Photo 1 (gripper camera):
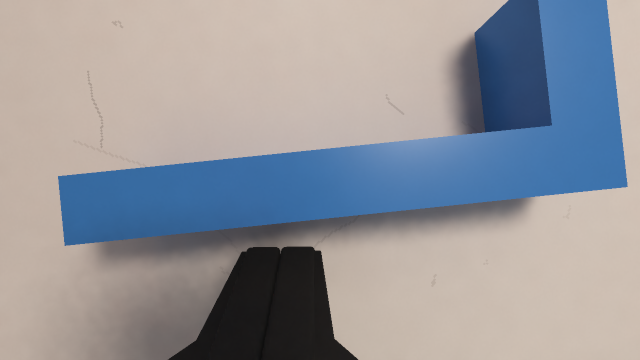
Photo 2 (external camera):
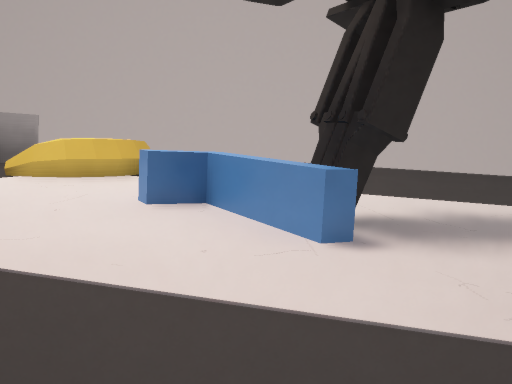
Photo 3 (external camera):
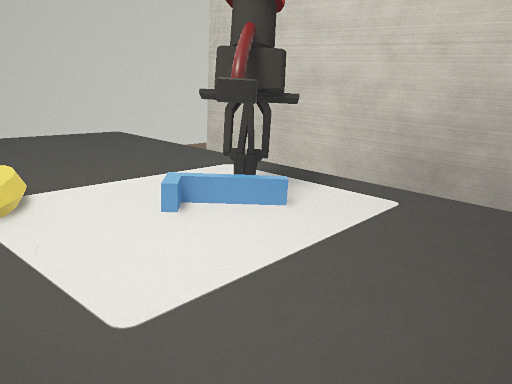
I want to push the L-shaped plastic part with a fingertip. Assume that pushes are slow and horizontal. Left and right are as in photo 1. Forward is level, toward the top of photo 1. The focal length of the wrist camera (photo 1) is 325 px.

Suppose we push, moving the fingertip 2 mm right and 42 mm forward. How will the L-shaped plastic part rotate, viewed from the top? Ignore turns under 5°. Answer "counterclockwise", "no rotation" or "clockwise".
clockwise

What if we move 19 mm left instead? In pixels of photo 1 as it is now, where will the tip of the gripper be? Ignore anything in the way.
[213, 279]
